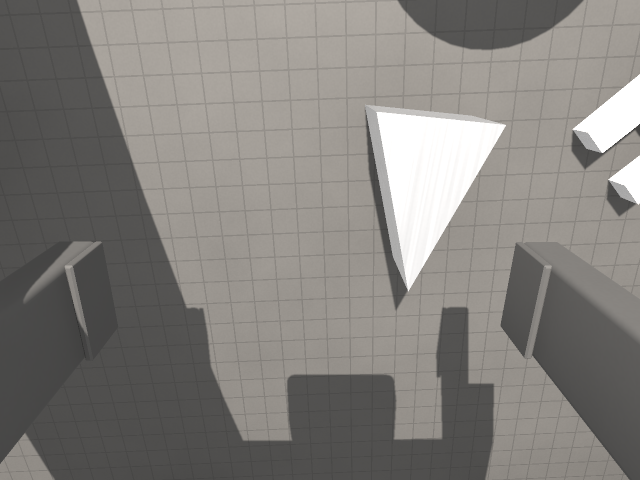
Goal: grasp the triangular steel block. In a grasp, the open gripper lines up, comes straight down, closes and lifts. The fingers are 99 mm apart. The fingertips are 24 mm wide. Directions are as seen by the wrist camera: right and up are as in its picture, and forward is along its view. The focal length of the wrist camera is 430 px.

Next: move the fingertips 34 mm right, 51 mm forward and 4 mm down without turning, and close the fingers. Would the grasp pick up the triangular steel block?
Yes.

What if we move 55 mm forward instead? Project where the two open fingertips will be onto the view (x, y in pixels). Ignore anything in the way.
(182, 268) and (444, 268)

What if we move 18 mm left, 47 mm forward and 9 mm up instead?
(125, 246) and (401, 246)
